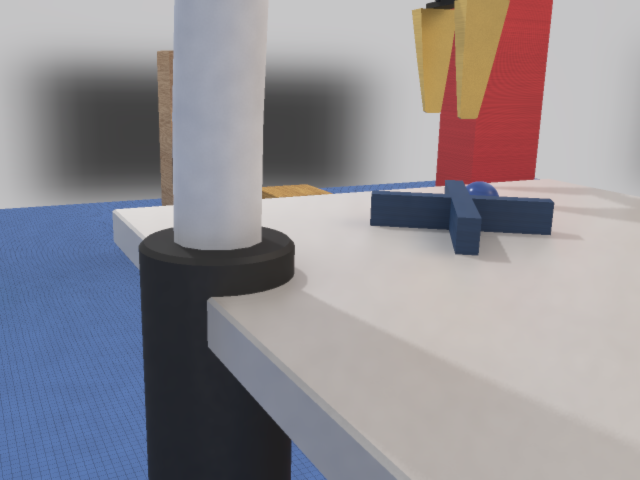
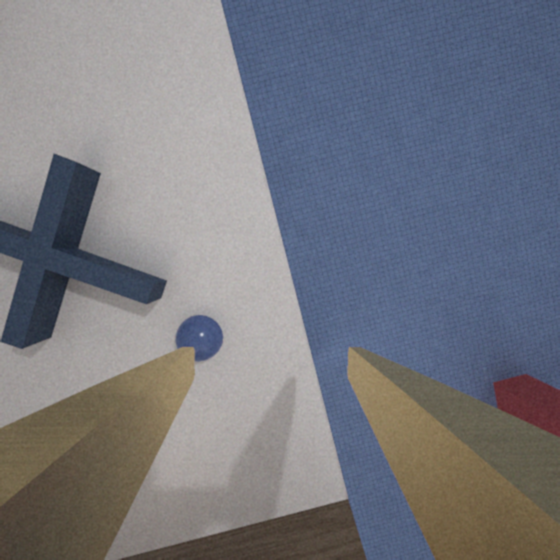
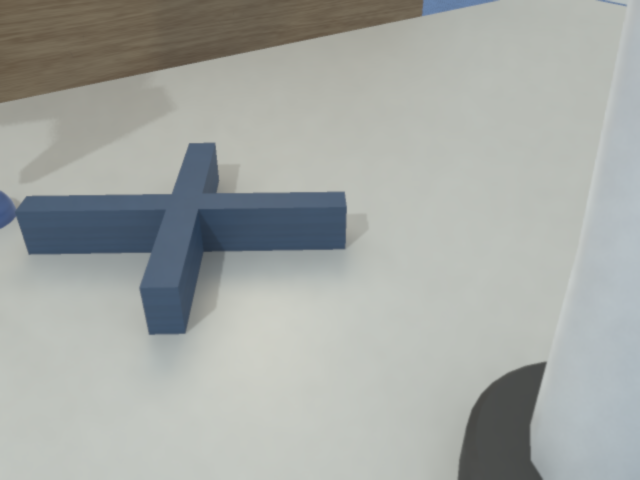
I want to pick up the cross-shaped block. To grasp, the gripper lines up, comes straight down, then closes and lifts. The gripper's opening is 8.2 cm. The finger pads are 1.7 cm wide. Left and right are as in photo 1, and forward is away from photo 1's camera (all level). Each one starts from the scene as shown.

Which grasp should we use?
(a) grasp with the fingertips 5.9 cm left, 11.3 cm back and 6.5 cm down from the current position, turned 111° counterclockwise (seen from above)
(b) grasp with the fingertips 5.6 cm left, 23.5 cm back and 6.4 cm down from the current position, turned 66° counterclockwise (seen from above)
(b)
